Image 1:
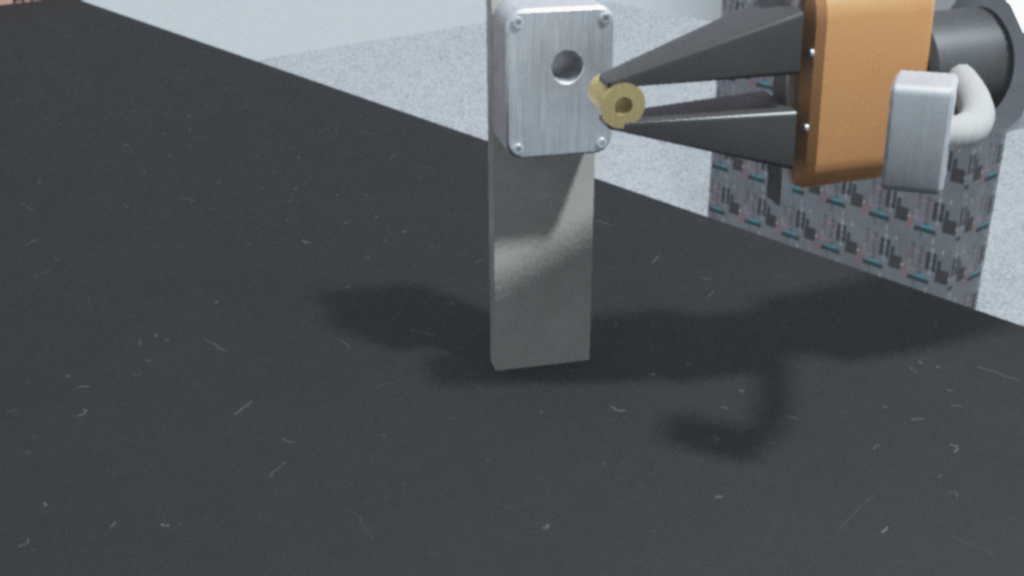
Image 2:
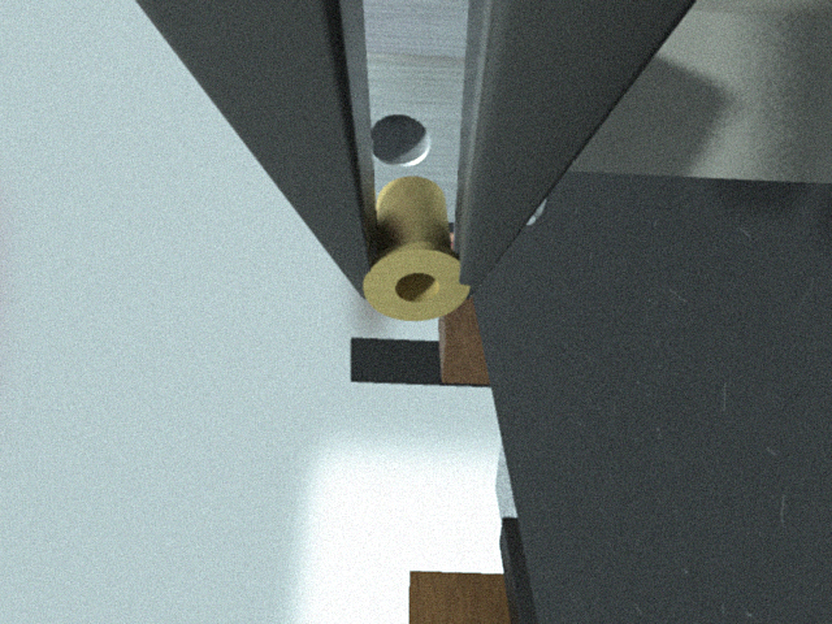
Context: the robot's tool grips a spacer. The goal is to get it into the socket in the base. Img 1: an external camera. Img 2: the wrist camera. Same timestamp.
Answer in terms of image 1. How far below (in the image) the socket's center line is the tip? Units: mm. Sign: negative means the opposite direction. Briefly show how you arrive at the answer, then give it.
Tip at (603,89), socket at (567,66)
Gap along the axis ≈ 31.6 mm
Pushed straight in, it lands at (583,73)
Its miss has a component of 7.6 px toward the bottom of the picture
Scale that way ≈ 2.08 px/mm
Offset = 7.6 / 2.08 = 3.7 mm
Answer: 3.7
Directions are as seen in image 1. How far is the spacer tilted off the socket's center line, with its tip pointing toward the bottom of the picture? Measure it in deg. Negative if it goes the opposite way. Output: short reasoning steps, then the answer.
Tip at (603,89)
20 mm back along its center line: (619,103)
If it were straight, that would be at (617,100)
The difference has a component of 3.1 px toward the bottom of the picture
At about 2.23 px/mm, that's 3.1 / 2.23 = 1.4 mm
Its tail end leans asin(1.4 / 20) = 4° that way, so its tip points toward the top of the picture
Answer: -4
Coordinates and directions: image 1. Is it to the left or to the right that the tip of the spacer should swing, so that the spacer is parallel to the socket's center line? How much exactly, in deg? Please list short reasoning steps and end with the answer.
Tip at (603,89)
20 mm back along its center line: (619,103)
If it were straight, that would be at (617,100)
The difference has a component of 3.0 px to the right
At about 2.18 px/mm, that's 3.0 / 2.18 = 1.4 mm
Its tail end leans asin(1.4 / 20) = 4° that way, so its tip points to the left
Answer: Right, 4°
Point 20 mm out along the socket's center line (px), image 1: (579,76)
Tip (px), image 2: (411,204)
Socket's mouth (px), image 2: (399,141)
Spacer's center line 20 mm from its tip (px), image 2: (415,270)
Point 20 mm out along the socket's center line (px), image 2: (396,194)
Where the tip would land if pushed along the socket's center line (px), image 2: (414,116)
